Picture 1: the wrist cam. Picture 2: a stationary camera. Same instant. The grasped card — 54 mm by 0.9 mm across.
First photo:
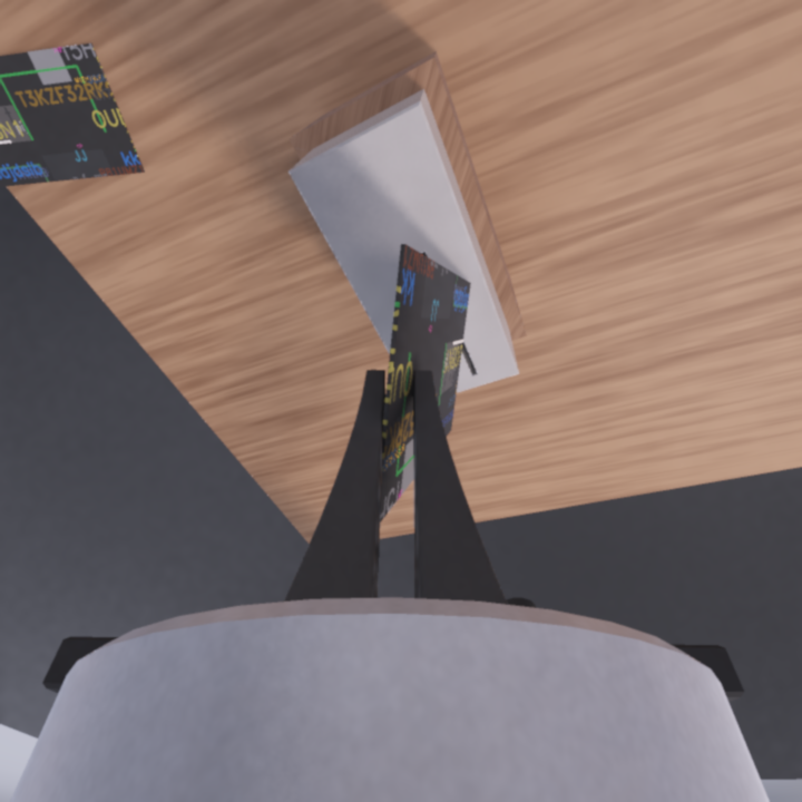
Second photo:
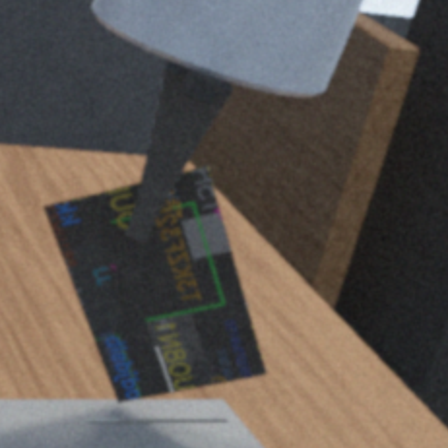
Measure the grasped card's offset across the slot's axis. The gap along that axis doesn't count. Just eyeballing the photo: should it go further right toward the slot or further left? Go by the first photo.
It should go further left.
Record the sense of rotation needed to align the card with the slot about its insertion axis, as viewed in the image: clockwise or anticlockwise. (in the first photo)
anticlockwise
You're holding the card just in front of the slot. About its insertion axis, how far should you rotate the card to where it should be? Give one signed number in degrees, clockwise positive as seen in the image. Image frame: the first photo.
-26°
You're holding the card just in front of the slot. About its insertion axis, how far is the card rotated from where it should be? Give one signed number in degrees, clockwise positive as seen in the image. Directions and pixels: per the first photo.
+26°
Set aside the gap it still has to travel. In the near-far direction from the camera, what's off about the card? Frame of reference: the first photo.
It's too far from the camera.
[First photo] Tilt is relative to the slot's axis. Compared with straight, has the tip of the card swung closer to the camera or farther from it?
farther
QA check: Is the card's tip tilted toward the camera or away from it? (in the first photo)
The tip is tilted 30° away from the camera.
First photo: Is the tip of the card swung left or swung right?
It's swung right.
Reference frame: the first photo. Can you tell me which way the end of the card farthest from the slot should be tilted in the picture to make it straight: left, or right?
Right
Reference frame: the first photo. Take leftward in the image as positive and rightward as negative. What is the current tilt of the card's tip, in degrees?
-10°
